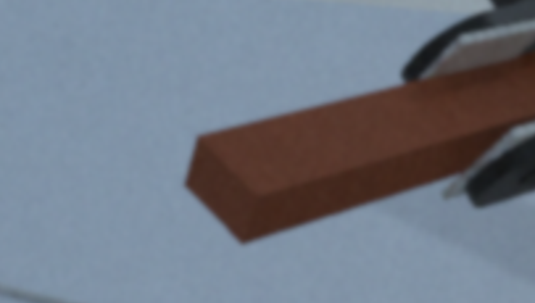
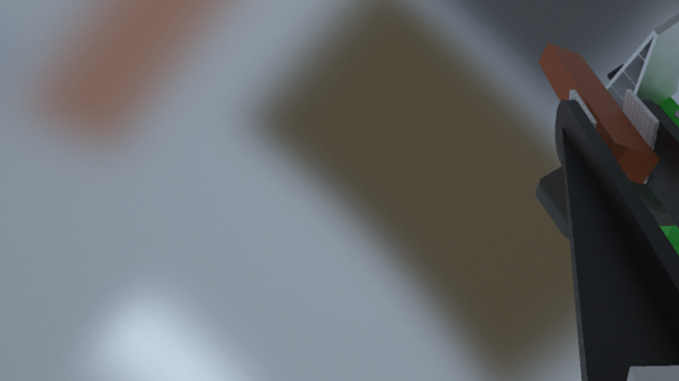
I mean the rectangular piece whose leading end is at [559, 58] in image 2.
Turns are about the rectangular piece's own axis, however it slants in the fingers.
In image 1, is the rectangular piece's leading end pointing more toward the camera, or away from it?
toward

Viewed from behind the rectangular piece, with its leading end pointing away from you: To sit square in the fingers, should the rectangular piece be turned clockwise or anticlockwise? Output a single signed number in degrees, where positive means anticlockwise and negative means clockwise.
22

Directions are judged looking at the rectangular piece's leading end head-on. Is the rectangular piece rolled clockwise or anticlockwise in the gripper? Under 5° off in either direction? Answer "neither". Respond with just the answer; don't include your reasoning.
anticlockwise
